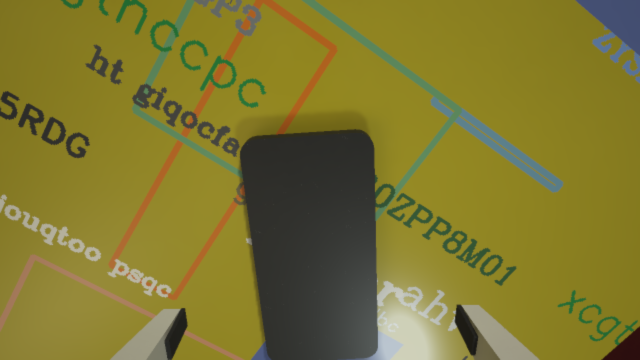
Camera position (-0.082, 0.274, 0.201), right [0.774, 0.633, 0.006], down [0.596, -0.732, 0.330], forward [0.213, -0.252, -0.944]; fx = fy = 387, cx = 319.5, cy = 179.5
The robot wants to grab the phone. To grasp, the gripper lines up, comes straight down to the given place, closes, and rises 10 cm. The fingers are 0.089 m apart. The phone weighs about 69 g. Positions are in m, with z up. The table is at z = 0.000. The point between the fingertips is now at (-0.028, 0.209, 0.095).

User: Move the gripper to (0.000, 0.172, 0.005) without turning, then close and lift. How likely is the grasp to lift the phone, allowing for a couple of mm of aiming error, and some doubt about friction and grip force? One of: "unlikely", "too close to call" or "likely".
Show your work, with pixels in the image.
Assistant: Open fingertips: (241, 280) and (392, 278)
Their height above the table: 0.005 m
Way in: clear.
The fingers overlap it by 0.003 m from their tips.
Width at the pads: 0.069 m
Once gripped, the pads press on it head-on.
Weight: about 69 g
Center of mass: (315, 256), 0.015 m horizontally from the middle of where it's gripped
The pads can hold that.
Answer: likely
